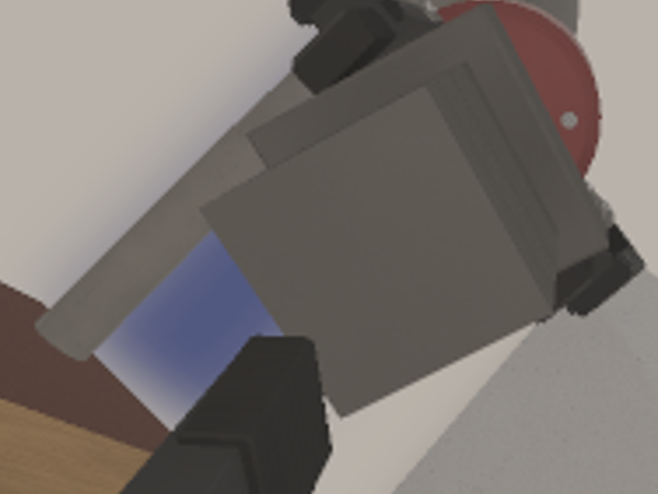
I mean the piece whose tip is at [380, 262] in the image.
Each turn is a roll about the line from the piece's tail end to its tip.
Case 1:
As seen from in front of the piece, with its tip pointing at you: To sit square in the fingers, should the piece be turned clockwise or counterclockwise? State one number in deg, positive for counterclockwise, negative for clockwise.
14.1
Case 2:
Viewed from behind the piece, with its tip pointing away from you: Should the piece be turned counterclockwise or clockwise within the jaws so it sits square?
clockwise
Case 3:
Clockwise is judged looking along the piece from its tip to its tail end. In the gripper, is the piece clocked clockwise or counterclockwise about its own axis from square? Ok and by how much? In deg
clockwise, 14.1 degrees
